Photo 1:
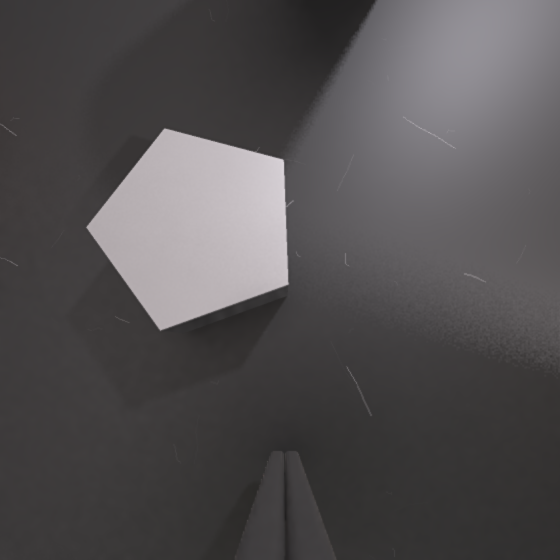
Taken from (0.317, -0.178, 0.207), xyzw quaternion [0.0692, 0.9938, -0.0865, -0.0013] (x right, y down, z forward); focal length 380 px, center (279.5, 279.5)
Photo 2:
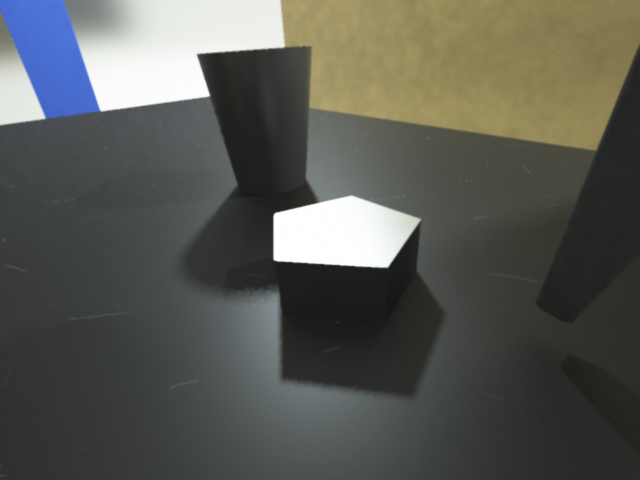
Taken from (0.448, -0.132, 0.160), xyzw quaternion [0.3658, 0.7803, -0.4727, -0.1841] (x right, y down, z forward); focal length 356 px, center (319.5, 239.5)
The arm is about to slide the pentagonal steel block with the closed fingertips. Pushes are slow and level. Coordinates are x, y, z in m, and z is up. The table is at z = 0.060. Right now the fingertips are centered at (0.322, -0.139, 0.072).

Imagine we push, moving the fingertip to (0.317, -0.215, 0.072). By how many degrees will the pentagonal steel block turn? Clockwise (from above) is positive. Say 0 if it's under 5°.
-27
